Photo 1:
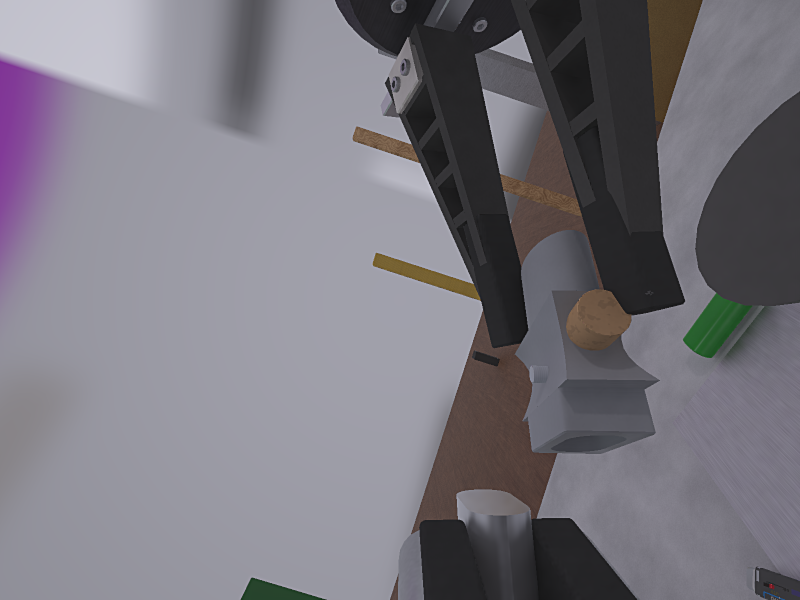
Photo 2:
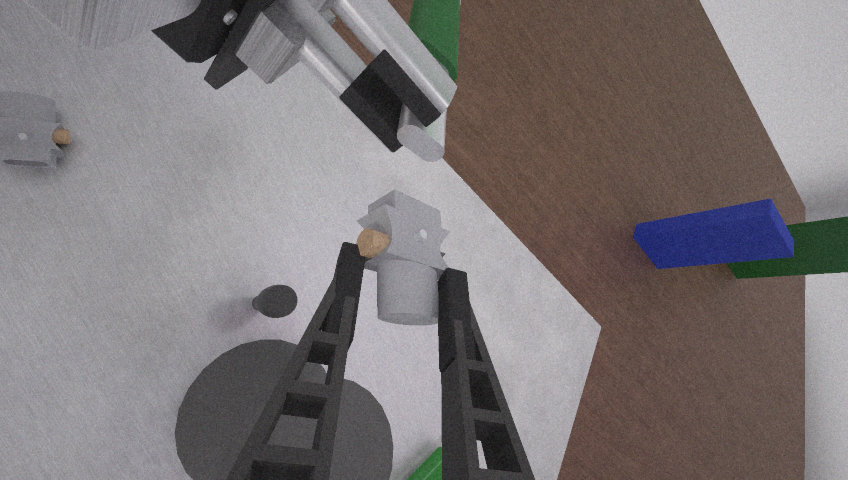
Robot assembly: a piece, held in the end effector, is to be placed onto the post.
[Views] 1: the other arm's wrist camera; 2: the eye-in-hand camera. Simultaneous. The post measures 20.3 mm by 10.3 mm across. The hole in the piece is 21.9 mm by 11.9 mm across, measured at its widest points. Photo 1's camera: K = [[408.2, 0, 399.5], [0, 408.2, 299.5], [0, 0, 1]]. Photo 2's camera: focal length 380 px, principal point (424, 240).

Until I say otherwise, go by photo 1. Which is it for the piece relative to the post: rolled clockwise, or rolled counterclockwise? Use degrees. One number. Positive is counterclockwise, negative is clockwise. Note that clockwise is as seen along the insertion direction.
-4
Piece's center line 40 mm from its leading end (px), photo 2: (409, 300)

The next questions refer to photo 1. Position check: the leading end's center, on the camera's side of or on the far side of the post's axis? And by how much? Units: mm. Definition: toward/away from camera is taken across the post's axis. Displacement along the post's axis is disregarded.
Far side, 22 mm

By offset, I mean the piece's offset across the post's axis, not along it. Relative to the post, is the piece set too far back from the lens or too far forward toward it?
Too far back from the lens, 22 mm.
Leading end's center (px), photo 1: (586, 444)
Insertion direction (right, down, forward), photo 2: [0.07, -0.80, 0.59]
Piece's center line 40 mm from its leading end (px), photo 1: (557, 286)
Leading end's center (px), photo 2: (404, 208)
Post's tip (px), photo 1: (490, 500)
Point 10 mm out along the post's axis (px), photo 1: (485, 441)

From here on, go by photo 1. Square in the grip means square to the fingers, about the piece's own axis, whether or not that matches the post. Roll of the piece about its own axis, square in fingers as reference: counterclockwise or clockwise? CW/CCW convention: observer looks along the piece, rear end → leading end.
Clockwise
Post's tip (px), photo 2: (420, 144)
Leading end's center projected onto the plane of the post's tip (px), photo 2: (406, 195)
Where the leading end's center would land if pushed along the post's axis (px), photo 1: (591, 481)

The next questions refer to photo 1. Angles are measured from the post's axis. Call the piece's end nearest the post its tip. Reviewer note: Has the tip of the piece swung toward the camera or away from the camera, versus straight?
The tip has swung 14° toward the camera.
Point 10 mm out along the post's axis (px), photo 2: (418, 162)
